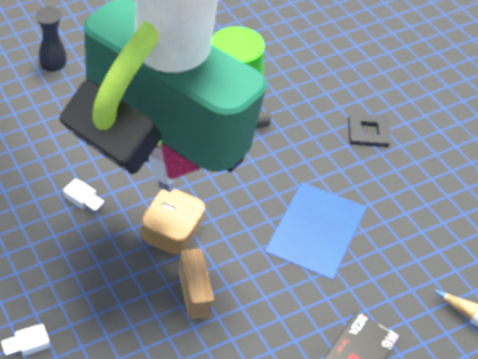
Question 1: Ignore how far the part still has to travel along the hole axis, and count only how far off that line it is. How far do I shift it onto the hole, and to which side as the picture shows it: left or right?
3.6 mm to the right

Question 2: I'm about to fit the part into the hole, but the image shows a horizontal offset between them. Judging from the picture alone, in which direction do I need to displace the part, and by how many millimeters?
Right, 3.6 mm.

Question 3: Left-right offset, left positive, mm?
3.6 mm

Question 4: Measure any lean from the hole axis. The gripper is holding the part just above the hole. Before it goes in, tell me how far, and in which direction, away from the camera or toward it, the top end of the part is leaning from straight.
4 degrees, away from the camera

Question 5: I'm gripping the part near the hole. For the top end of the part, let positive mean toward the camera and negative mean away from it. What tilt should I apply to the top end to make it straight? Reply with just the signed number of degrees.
4

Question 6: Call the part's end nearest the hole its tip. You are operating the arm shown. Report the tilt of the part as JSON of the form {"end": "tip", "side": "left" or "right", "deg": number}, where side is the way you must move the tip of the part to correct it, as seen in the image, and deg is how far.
{"end": "tip", "side": "left", "deg": 11}

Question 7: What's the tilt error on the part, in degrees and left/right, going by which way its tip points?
11° right

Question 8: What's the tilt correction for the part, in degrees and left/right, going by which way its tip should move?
11° left

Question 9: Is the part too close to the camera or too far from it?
Too close

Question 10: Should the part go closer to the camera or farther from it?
Farther
